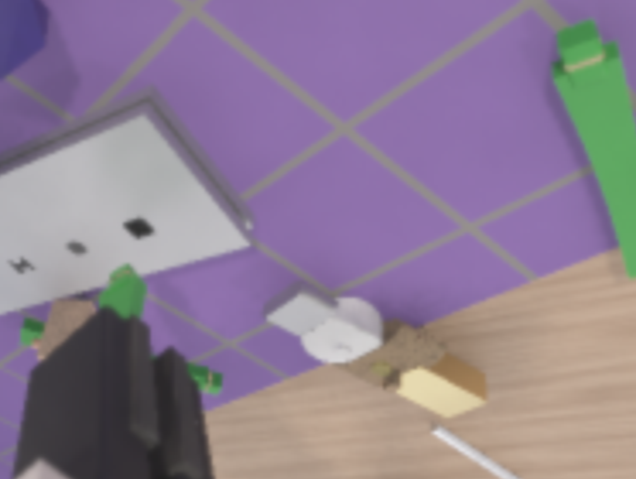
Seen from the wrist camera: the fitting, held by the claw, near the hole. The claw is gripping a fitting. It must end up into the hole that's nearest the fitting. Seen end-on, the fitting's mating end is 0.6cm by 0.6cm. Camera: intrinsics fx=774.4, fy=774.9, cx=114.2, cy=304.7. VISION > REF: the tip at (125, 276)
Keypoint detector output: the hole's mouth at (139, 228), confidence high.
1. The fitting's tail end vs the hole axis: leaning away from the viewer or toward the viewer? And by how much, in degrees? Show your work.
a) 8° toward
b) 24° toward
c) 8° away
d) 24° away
If it were straight, the fitting would be seen about 55° from end-on
It's seen about 31° from end-on
Its tail end leans 55 - 31 = 24° toward the viewer, so its tip points away from the viewer
So: b
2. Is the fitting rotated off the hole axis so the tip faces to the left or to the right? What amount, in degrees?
4° left
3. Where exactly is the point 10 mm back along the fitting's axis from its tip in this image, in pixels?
(122, 298)
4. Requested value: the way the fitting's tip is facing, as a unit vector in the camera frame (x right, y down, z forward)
[0.08, -0.55, 0.83]
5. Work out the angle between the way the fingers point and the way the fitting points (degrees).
7
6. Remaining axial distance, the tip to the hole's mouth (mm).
13.4 mm
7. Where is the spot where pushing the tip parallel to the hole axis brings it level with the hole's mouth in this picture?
(136, 234)
